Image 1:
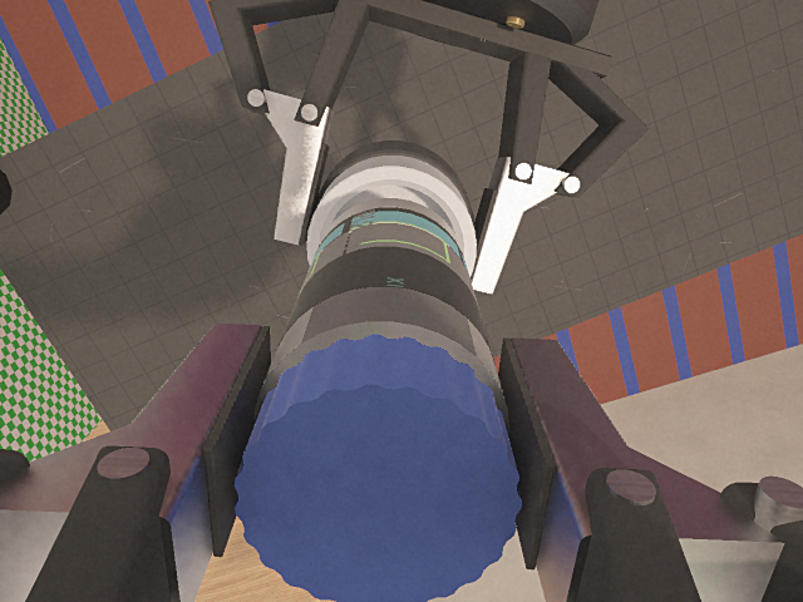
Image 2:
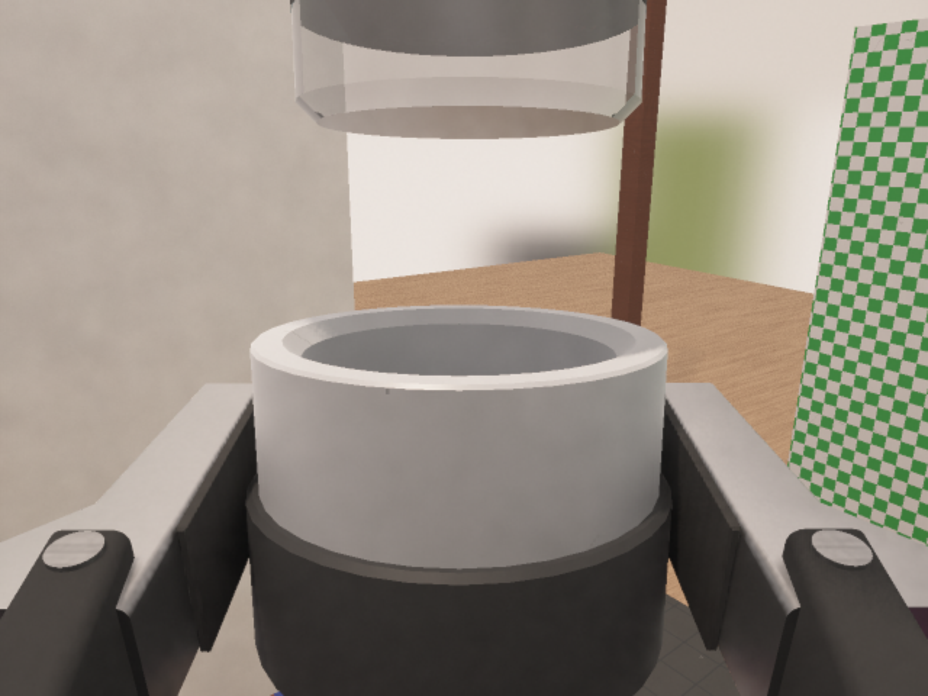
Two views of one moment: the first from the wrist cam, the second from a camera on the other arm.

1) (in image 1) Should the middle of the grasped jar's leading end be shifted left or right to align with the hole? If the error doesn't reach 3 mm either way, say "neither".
neither

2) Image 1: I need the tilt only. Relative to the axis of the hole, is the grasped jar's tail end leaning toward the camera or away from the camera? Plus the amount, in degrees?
0°

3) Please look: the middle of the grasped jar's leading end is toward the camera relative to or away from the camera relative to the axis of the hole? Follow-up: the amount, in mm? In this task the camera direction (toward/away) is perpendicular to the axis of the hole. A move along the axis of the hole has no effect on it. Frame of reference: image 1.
4 mm toward

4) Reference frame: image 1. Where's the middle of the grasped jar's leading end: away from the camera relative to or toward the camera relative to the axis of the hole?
toward
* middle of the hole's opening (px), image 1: (391, 251)
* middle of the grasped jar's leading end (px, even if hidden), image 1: (390, 268)
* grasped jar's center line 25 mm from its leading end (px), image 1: (388, 310)
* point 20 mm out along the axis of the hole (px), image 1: (390, 277)
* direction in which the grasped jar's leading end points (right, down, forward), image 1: [0.00, -0.40, 0.92]
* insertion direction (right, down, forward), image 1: [0.00, -0.40, 0.92]
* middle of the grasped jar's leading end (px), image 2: (468, 125)
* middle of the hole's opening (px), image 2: (459, 333)
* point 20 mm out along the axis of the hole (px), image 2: (459, 161)
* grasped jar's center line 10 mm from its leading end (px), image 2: (468, 26)
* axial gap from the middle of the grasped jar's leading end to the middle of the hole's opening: 23 mm
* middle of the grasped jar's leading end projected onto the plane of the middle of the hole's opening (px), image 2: (467, 339)
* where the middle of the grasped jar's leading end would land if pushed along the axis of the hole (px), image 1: (391, 239)

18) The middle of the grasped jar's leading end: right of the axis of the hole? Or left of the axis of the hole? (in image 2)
right
